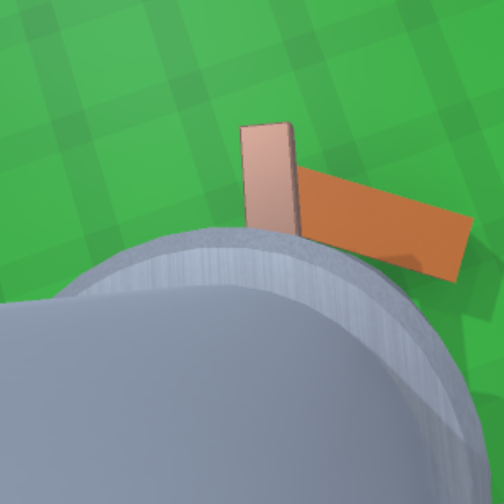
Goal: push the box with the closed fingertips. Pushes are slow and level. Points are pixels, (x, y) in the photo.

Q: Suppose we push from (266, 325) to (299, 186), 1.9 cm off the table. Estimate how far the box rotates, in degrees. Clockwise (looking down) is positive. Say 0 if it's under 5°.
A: 36
